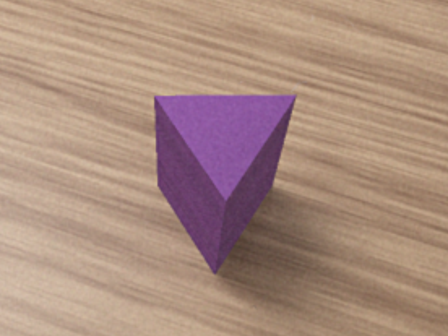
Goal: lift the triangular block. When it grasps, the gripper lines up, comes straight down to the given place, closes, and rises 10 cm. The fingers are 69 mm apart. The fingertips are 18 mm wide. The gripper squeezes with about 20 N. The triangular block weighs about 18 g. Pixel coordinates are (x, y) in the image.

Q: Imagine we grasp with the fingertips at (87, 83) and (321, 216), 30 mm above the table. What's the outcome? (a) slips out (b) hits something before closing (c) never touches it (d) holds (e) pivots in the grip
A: d
